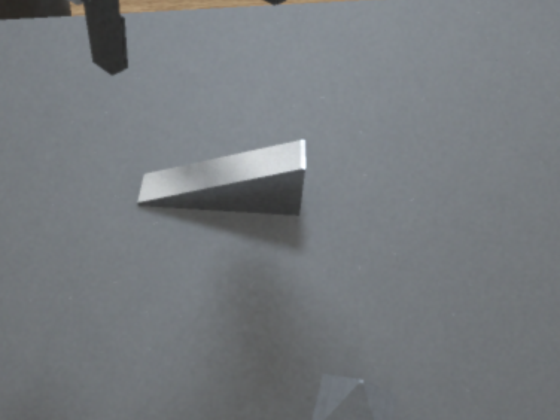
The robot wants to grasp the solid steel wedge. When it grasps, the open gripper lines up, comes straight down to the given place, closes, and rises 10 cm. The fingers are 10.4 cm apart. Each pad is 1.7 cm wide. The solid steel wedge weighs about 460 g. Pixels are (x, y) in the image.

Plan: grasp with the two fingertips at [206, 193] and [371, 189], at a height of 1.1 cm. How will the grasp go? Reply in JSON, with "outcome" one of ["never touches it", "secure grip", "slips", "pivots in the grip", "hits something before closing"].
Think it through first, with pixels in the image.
Way in: a finger hits the solid steel wedge at [205, 188].
Answer: {"outcome": "hits something before closing"}
